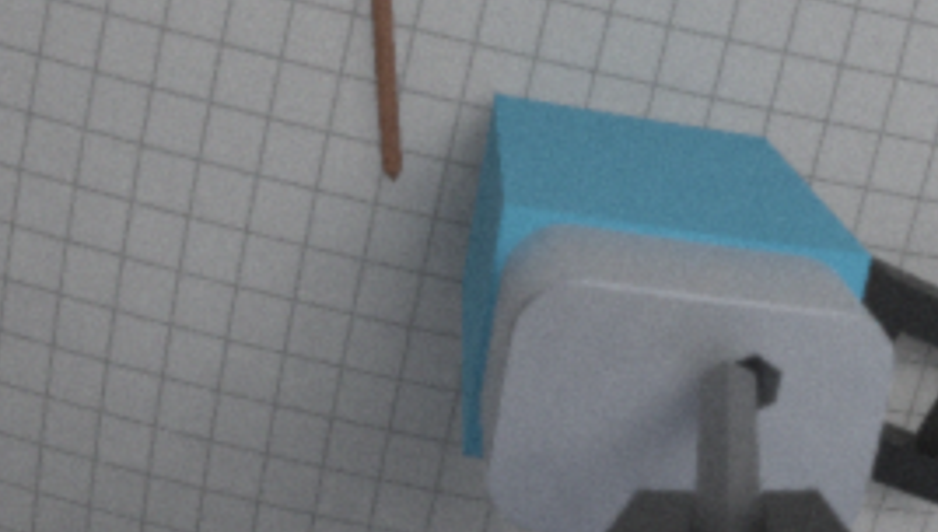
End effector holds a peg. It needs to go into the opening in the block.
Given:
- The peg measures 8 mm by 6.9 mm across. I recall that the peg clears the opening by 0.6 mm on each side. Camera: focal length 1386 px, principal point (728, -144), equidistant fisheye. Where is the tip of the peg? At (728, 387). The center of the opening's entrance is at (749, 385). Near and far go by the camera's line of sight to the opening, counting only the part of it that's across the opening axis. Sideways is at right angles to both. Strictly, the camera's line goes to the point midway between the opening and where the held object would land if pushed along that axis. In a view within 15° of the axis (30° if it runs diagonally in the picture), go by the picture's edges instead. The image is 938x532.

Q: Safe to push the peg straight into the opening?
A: No. Swing the peg's tail end 9° right and 6° away from the camera, pivoting on its tip. Roll it 11° clockwise, as seen from its tail end. Move the peg 2.7 mm right and 1.9 mm away from the camera. Then guide it straight in.

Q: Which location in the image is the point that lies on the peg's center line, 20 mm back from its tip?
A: (728, 450)

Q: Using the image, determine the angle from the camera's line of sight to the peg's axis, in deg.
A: 22

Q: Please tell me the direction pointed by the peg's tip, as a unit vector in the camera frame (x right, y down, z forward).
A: [0.00, 0.00, 1.00]

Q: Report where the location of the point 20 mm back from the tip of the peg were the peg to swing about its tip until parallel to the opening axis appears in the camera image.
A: (759, 454)

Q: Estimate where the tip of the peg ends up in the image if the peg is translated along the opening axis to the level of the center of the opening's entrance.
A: (725, 382)

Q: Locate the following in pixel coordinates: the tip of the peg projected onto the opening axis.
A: (752, 390)

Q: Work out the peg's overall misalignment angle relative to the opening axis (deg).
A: 11
